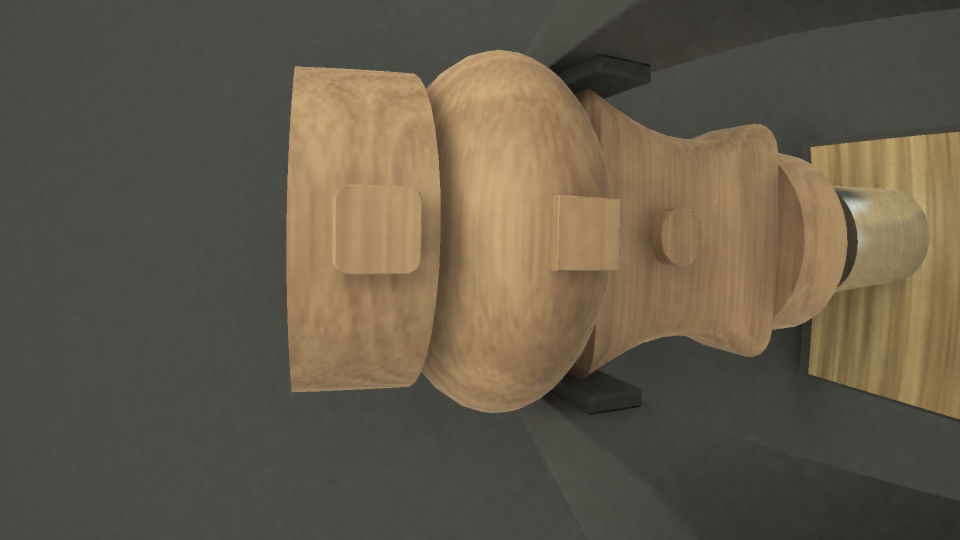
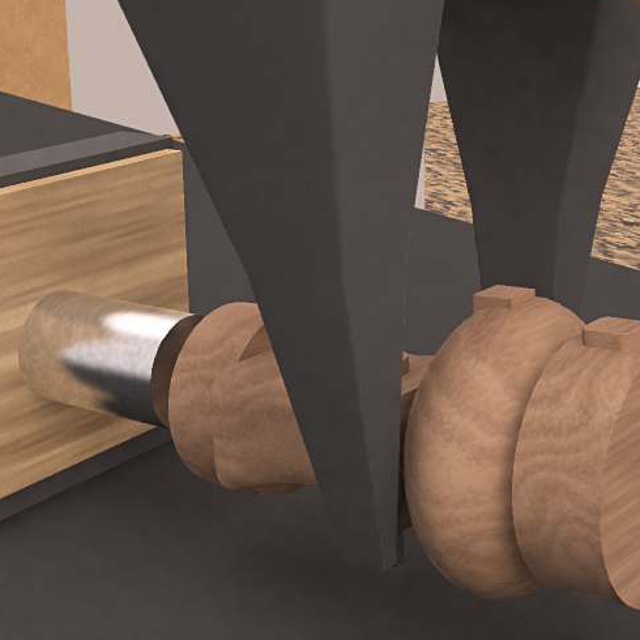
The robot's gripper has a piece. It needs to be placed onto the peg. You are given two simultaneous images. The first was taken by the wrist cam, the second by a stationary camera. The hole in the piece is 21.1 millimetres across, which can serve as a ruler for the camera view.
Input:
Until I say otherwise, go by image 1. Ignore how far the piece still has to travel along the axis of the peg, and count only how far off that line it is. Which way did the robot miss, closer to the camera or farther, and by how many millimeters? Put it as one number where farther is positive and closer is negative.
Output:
+2 mm

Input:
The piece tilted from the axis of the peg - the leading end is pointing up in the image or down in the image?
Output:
down

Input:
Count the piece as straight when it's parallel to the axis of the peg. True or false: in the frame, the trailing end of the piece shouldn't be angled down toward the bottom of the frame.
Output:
False

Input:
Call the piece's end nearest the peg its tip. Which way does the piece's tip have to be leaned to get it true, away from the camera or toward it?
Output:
Toward

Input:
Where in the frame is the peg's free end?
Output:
(814, 239)

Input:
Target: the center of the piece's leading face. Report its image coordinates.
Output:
(777, 241)

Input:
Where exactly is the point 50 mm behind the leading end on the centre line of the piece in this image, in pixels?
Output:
(530, 232)

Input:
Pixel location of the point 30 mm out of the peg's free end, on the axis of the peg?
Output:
(699, 246)

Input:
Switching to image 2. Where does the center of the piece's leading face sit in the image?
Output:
(231, 392)

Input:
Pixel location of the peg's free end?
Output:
(189, 373)

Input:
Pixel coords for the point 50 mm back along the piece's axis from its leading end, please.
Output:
(477, 439)

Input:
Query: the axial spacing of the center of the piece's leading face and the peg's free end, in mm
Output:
9 mm

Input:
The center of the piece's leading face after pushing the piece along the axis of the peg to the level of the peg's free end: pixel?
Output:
(189, 383)

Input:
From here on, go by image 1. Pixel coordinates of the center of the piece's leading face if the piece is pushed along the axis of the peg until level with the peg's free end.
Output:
(807, 239)
